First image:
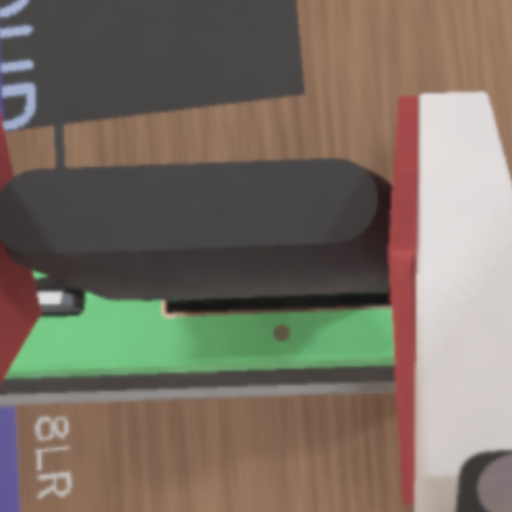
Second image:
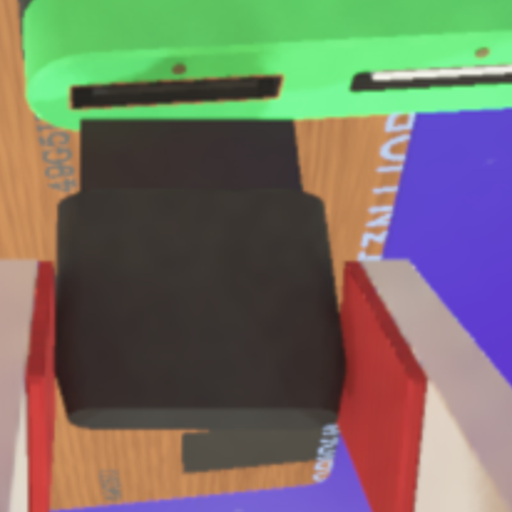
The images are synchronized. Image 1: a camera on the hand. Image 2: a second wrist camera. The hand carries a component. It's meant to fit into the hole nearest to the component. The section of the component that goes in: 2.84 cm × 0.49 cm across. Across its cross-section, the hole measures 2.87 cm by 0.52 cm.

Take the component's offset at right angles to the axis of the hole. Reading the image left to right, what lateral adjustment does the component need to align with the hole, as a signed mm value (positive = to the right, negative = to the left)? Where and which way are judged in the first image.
+0.8 mm

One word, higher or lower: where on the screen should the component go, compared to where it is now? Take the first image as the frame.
lower

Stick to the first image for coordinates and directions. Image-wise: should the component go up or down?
Down

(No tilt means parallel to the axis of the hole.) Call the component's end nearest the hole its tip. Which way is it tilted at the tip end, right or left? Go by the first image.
left

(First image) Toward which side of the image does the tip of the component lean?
Left
